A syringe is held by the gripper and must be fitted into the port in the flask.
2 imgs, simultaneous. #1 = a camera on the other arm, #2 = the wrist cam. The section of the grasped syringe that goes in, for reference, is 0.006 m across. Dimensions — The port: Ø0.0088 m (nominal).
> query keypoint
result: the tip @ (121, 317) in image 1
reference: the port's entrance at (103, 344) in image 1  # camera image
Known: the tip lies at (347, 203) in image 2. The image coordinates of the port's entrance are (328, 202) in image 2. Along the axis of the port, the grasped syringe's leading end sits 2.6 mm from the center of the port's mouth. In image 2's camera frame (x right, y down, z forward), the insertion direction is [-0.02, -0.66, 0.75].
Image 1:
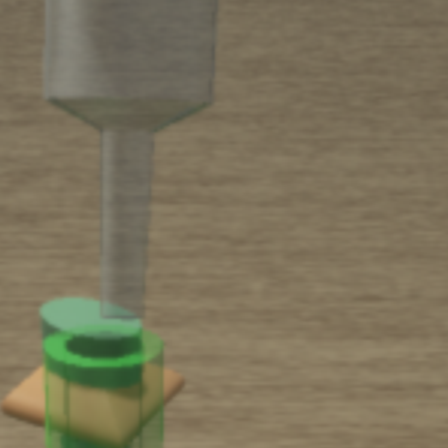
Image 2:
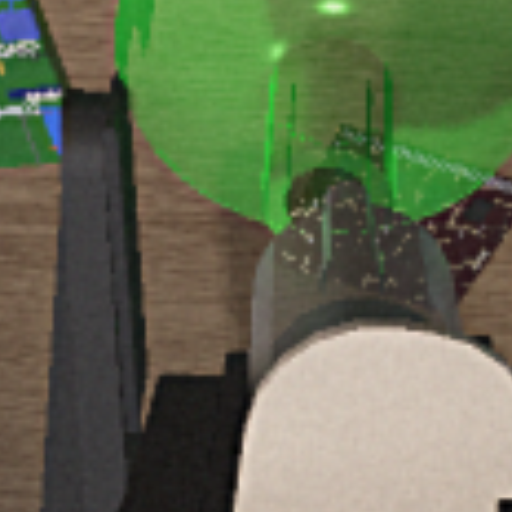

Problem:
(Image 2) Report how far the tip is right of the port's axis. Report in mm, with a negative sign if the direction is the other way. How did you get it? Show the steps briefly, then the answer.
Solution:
Tip at (347, 203), port at (328, 202)
Gap along the axis ≈ 2.6 mm
Pushed straight in, it lands at (347, 188)
Its miss has a component of 19.5 px right
Scale that way ≈ 9.9 px/mm
Offset = 19.5 / 9.9 = 2.0 mm
=> 2.0
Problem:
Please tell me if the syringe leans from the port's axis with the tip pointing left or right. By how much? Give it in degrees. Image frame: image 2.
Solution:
2° left
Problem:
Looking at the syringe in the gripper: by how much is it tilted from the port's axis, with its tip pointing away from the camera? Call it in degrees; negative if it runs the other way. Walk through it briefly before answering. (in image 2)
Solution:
If it were straight, the syringe would be seen about 35° from end-on
It's seen about 21° from end-on
Its tail end leans 35 - 21 = 14° towards the camera, so its tip points away from the camera
=> 14
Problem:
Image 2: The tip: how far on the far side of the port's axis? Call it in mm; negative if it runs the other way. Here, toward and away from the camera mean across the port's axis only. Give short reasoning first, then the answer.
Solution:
Image 2: tip at (347, 203), port at (328, 202)
Image 1: tip at (121, 317), port at (103, 344)
Let g be the gap along the axis, d the offset away from image 2's camera, and s the offset to the right in image 2
s ≈ 2.0 mm
In image 2 it looks 0.0 mm out along the axis: 0.58 g + 0.82 d - 0.01 s = 0.0
In image 1 it looks 3.0 mm out along the axis: 0.94 g - 0.35 d - 0.01 s = 3.0
Solving: g = 2.6 mm, d = -1.8 mm
=> -1.8
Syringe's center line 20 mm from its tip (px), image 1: (127, 131)
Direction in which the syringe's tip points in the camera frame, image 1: [-0.03, 0.97, 0.26]
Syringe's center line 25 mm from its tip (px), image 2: (354, 306)
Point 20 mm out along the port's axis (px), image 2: (323, 326)
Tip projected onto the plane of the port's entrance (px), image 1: (121, 339)
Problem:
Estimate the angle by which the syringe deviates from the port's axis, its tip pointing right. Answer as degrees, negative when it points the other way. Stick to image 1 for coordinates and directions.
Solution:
-2
